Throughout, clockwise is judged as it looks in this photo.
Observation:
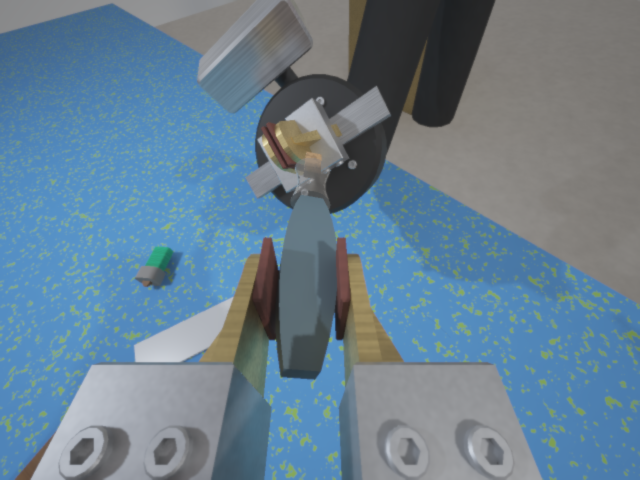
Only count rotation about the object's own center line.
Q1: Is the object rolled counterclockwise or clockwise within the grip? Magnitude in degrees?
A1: Clockwise, 12.0°
